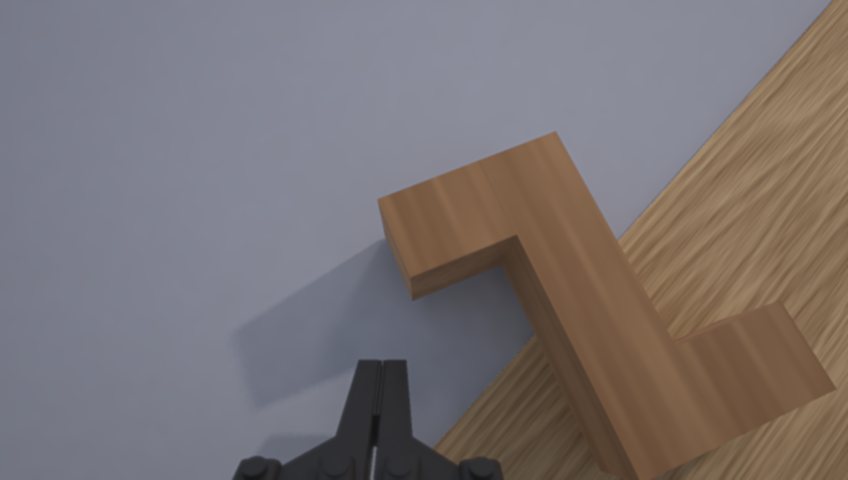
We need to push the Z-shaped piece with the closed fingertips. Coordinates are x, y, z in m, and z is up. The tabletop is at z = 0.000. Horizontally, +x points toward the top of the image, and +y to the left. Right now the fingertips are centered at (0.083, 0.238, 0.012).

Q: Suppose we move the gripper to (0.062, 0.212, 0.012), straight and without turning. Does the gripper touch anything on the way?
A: No

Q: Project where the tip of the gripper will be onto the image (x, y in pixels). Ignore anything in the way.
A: (491, 466)

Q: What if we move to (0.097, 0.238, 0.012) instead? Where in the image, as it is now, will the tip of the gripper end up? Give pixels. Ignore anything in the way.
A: (384, 316)

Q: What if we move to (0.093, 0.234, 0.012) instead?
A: (398, 333)
